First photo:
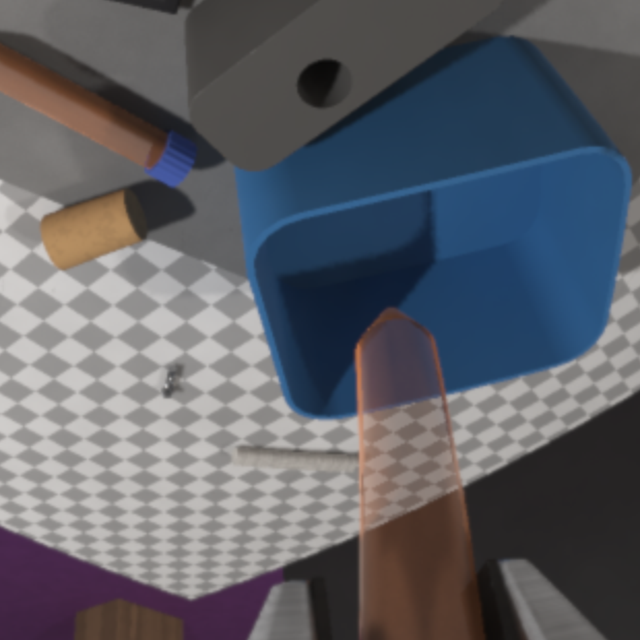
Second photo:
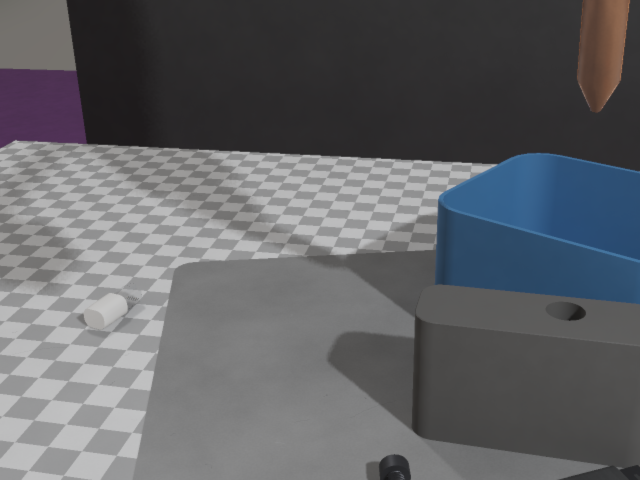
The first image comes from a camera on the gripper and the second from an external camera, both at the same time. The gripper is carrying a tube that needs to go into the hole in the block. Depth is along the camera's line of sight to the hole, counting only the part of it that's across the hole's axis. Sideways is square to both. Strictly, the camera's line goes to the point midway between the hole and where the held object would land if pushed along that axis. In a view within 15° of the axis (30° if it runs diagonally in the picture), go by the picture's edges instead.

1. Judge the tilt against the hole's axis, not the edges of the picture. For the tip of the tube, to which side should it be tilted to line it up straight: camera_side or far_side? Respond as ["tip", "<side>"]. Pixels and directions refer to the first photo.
["tip", "camera_side"]
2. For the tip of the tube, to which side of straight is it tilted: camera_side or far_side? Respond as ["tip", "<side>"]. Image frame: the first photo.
["tip", "far_side"]
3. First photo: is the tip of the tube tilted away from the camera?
yes
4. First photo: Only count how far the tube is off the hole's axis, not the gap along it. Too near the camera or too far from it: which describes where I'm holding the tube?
Too far from it.
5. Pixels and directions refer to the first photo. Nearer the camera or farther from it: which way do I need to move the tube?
Nearer the camera.
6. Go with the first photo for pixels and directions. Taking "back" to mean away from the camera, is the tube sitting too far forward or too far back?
too far back
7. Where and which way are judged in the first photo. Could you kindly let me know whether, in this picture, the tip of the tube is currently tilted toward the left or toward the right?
The tip is tilted toward the right.
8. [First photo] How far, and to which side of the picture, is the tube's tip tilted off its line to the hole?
4° to the right
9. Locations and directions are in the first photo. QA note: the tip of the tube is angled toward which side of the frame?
Right
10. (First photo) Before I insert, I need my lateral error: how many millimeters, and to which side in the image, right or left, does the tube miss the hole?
1.6 mm, left
